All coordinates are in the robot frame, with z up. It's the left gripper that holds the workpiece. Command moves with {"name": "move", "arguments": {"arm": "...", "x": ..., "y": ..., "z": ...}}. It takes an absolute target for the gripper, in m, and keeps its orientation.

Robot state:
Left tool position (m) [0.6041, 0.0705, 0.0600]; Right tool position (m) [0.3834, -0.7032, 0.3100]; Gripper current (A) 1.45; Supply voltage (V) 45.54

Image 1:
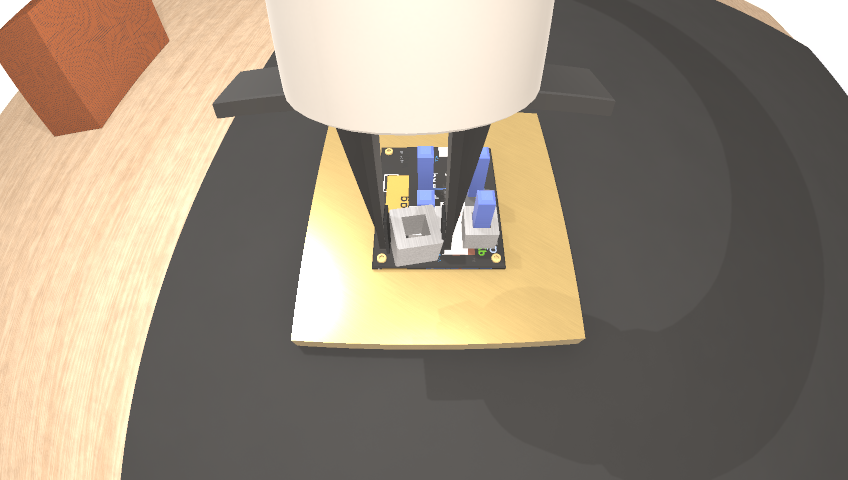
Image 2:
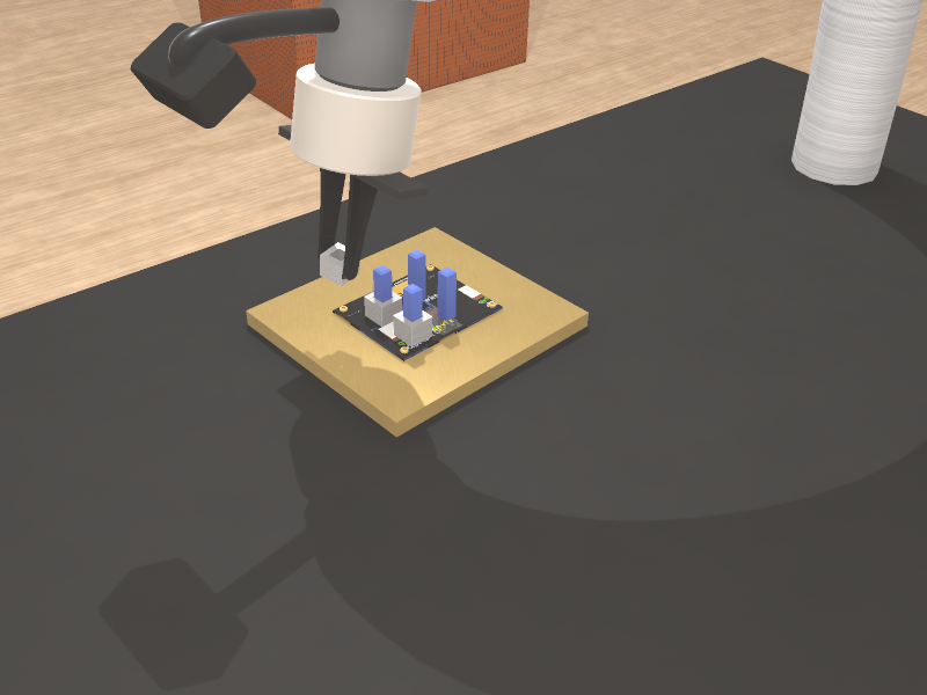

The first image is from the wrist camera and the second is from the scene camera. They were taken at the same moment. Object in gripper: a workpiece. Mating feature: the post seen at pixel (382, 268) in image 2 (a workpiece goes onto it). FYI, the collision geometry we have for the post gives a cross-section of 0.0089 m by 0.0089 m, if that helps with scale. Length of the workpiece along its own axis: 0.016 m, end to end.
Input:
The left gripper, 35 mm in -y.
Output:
{"name": "move", "arguments": {"arm": "left", "x": 0.6041, "y": 0.0355, "z": 0.0600}}
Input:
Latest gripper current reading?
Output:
1.45 A
